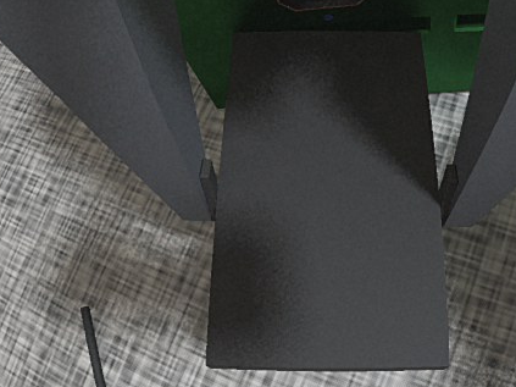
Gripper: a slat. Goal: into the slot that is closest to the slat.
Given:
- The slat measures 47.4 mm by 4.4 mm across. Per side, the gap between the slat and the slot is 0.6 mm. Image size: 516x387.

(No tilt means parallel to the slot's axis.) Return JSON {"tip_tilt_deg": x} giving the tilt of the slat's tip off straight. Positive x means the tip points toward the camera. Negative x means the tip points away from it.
{"tip_tilt_deg": -3}
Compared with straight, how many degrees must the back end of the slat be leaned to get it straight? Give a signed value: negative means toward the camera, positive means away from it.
+3°
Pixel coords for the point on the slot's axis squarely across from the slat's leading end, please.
[331, 33]
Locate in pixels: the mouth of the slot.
[331, 32]
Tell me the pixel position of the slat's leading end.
[326, 36]
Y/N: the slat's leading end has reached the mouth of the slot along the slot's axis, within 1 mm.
Yes
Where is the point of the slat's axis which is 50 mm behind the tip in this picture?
[328, 220]
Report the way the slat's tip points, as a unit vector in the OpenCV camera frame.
[0.02, -0.92, 0.40]
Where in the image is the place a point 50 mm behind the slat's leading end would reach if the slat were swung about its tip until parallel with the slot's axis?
[329, 225]
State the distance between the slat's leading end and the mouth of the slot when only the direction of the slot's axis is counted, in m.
0.000 m
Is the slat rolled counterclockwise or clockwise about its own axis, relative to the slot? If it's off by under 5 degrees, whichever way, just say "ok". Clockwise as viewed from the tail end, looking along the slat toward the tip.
Clockwise
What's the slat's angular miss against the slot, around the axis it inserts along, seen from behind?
8 degrees clockwise
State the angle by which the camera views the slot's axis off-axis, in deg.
53 degrees
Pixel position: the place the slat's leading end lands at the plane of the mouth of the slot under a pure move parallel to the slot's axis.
[326, 34]
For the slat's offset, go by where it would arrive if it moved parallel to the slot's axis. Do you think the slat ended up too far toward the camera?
No
